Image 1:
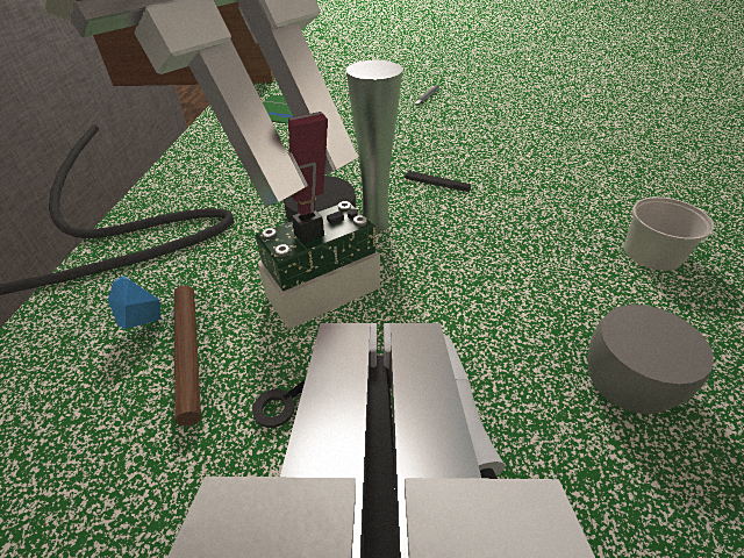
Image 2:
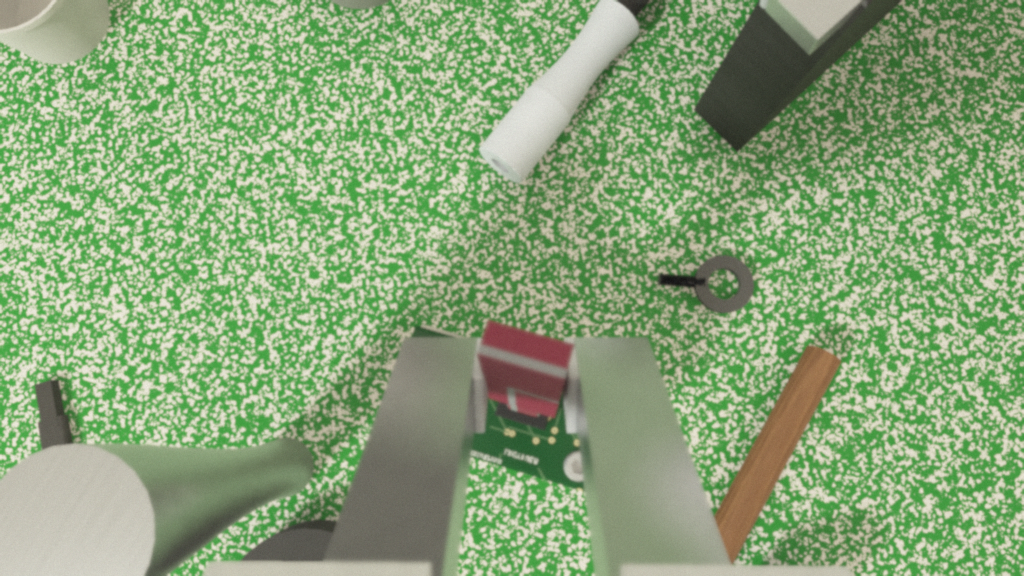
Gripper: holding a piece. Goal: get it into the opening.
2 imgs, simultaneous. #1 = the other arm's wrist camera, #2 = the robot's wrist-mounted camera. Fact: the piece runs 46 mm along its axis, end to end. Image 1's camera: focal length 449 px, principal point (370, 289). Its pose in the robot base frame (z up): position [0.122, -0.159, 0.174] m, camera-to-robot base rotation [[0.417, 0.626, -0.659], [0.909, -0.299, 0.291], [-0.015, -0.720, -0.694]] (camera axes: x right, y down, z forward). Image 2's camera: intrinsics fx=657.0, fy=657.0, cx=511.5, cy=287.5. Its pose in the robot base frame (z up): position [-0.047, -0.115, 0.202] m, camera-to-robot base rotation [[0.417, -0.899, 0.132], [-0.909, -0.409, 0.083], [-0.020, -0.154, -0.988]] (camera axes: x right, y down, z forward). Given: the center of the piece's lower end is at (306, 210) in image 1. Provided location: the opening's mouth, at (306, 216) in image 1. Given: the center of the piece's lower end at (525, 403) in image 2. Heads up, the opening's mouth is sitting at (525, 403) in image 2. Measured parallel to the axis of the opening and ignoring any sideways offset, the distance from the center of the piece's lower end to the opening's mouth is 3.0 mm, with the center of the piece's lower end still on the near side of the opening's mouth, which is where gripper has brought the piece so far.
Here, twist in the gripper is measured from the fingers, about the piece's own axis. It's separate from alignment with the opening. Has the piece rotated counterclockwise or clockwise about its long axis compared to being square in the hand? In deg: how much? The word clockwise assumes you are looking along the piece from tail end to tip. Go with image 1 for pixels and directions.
16° clockwise
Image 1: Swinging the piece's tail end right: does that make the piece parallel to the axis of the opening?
no
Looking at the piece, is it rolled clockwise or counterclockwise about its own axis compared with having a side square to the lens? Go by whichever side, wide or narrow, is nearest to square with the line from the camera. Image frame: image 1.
counterclockwise
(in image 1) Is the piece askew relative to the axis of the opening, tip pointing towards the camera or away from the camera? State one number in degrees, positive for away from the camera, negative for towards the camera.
9
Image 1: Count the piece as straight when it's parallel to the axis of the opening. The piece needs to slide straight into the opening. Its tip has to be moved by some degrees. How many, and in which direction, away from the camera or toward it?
9 degrees, toward the camera.
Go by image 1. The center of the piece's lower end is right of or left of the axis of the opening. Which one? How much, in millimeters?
0.0 mm
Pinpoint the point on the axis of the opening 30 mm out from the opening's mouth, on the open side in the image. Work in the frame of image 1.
(298, 156)
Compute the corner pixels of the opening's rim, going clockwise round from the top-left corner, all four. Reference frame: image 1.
(297, 216), (311, 211), (316, 216), (301, 221)
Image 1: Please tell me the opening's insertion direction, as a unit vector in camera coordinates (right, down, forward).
[0.01, 0.72, 0.69]
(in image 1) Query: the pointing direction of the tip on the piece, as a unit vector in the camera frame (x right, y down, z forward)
[-0.13, 0.62, 0.77]
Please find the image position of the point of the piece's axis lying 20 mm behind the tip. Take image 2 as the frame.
(525, 384)
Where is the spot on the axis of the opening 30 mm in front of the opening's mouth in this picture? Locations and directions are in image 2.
(525, 406)
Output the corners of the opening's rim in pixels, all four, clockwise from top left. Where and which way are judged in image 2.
(512, 387), (544, 397), (538, 418), (505, 408)
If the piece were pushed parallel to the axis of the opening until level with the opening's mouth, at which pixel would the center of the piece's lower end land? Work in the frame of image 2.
(525, 403)
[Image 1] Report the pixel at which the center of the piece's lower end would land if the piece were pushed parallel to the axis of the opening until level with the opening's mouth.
(306, 216)
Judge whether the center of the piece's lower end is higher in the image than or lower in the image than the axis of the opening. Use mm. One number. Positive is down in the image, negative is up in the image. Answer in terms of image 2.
0.0
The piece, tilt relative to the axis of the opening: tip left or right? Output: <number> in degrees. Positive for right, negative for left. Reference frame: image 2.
0
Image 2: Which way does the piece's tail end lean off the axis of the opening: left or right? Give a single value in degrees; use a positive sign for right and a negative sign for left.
0
